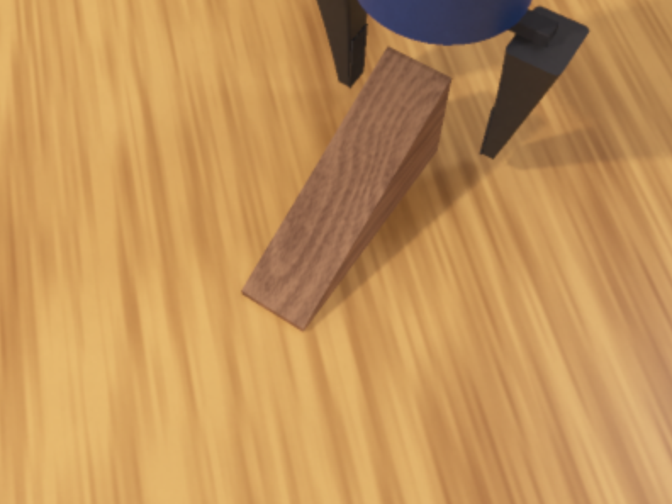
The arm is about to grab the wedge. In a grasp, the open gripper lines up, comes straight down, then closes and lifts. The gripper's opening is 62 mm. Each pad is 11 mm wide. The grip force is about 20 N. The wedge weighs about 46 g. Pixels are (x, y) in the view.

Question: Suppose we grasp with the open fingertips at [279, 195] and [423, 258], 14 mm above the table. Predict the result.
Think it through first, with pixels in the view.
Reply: Way in: clear.
The fingers overlap it by 11 mm from their tips.
Width at the pads: 28 mm
Once gripped, the pads press on it head-on.
Weight: about 46 g
Center of mass: [366, 171], 25 mm horizontally from the middle of where it's gripped
The pads can hold that.
Answer: It's held firmly, and lifts cleanly.
